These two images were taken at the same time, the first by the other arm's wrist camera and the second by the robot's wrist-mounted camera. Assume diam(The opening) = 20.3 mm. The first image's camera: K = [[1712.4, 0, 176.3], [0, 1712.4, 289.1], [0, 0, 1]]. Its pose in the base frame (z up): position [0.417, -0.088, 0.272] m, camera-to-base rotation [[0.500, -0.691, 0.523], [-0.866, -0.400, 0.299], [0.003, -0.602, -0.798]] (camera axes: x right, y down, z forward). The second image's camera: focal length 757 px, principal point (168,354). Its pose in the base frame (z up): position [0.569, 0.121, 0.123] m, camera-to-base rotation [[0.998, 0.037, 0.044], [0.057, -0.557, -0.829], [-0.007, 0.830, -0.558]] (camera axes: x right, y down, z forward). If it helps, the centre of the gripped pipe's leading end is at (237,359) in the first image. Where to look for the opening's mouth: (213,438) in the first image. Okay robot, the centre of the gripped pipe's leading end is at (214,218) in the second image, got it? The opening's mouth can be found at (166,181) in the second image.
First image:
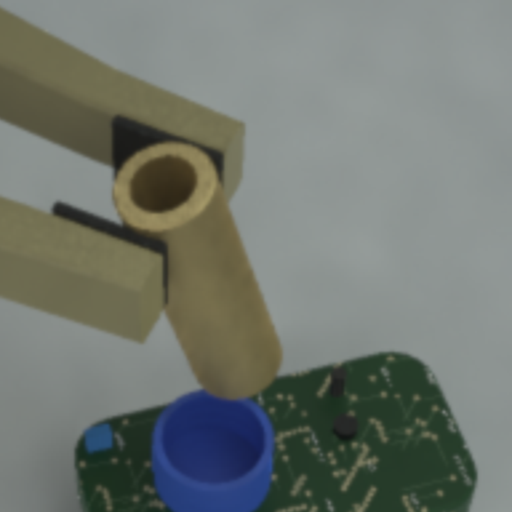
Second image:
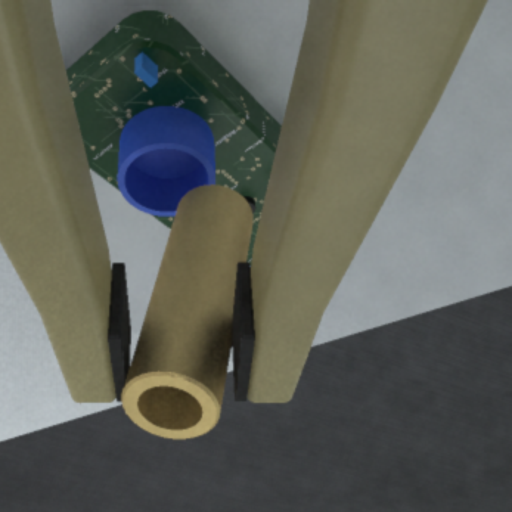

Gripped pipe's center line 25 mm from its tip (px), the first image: (208,290)
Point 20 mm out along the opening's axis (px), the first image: (215,381)
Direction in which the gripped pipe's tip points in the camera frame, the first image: [0.24, 0.53, 0.82]
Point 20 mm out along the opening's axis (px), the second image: (165,244)
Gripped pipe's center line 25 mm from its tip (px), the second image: (198,287)
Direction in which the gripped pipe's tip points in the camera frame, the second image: [0.18, -0.70, 0.69]
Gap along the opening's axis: 12.5 mm
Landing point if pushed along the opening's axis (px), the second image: (213,180)
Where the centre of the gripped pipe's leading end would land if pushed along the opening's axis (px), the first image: (235,394)

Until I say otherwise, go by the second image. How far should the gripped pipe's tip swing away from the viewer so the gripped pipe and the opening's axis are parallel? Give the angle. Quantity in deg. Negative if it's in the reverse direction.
-11

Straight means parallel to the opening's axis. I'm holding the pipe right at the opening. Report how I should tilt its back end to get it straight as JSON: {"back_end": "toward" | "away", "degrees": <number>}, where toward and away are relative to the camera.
{"back_end": "away", "degrees": 11}

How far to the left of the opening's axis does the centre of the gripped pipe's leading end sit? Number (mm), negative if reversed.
-11.1

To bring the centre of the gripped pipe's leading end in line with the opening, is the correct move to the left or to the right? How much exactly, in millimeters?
11.1 mm left

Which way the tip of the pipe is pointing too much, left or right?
It points too much to the right.

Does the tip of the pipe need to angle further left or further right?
Further left
